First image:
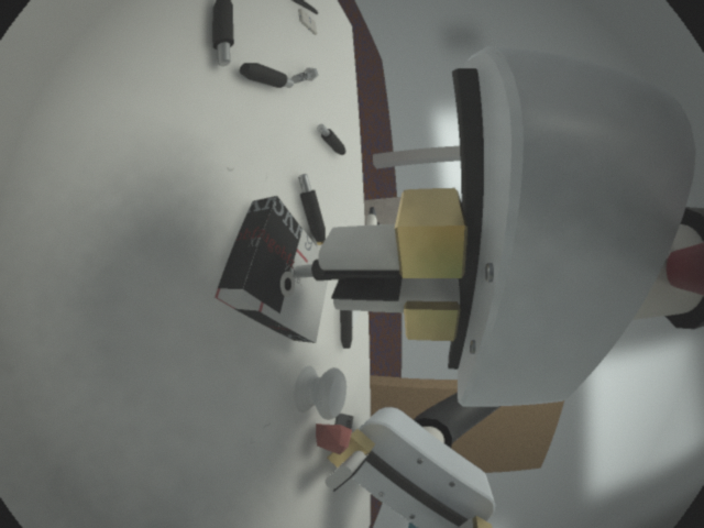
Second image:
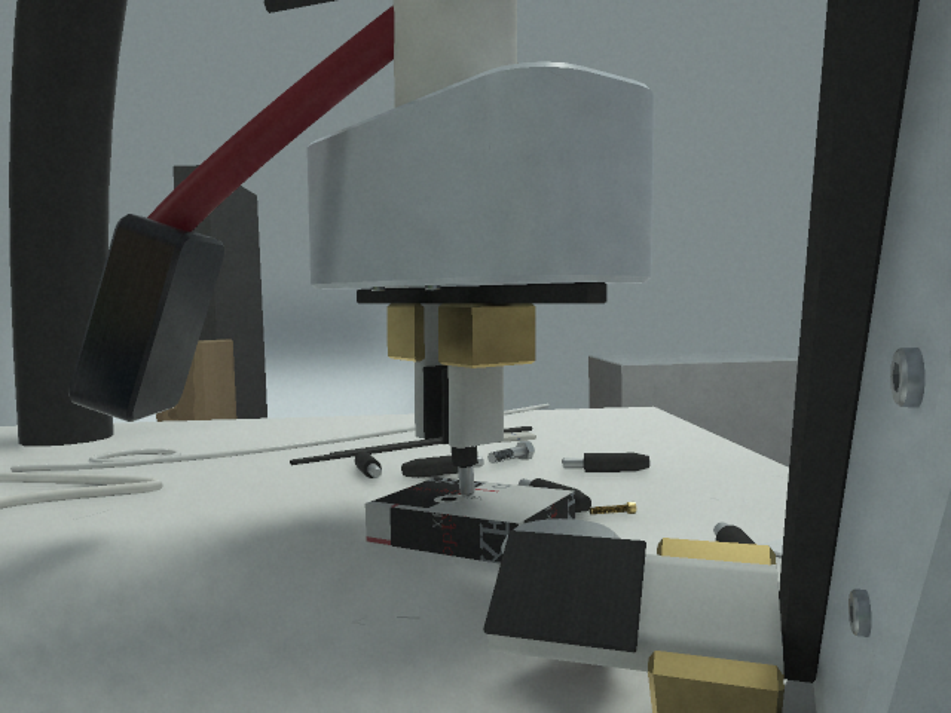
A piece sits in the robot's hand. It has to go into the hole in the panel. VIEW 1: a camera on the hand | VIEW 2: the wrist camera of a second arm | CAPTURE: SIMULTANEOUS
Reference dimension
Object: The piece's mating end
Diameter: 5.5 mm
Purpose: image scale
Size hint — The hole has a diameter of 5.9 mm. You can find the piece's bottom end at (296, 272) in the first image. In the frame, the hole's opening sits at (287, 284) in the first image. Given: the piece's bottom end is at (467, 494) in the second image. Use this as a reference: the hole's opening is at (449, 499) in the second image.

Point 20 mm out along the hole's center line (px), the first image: (330, 284)
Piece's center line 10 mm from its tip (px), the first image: (315, 270)
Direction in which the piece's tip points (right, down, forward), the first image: [-0.91, 0.08, 0.40]
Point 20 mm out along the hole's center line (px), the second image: (447, 443)
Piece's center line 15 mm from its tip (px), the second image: (464, 453)
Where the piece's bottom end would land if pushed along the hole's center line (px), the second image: (467, 495)
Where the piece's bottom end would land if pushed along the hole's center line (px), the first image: (295, 272)
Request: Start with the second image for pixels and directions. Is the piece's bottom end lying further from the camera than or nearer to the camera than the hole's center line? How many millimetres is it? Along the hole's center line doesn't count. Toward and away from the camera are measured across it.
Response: Further, 4.7 mm
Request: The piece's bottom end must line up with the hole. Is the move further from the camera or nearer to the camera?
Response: Nearer
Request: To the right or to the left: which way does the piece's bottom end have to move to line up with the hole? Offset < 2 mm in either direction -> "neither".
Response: Left
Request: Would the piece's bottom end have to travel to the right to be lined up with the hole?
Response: No
